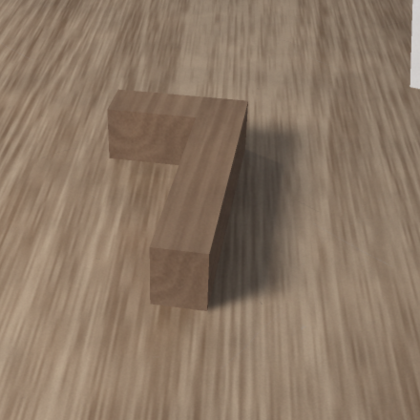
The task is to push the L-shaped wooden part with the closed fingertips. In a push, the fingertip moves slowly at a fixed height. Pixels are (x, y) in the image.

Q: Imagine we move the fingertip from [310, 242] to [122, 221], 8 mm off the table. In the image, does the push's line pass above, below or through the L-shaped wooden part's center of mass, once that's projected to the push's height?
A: Below it

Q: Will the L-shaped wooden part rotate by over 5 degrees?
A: Yes
